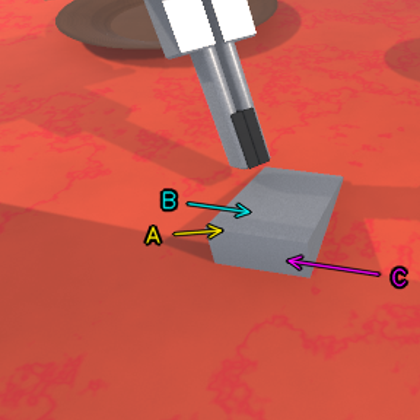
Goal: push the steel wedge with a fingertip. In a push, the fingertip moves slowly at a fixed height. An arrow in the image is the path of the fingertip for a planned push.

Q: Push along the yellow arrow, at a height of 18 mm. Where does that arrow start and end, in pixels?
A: From [174, 234] to [220, 230]

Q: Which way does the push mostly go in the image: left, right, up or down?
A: right

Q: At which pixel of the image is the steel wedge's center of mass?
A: [278, 218]

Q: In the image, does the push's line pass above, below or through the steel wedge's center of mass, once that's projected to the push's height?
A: Below it

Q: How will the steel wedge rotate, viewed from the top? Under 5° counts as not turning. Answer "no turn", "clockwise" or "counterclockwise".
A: counterclockwise
